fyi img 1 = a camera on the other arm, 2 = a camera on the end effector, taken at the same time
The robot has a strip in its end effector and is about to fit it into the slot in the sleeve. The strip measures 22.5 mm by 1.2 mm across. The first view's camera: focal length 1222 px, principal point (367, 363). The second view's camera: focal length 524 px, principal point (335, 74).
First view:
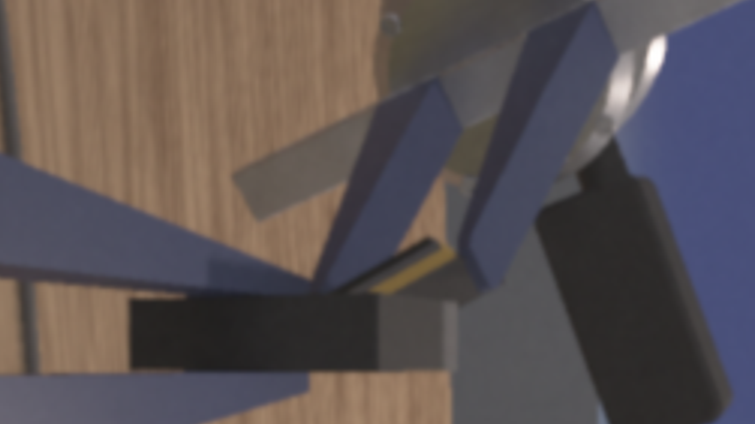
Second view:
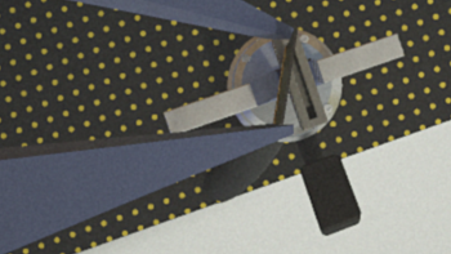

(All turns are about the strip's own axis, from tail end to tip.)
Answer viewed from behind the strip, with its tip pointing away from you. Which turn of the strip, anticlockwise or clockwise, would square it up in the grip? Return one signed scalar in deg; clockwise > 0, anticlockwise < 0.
-8
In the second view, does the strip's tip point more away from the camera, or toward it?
Away
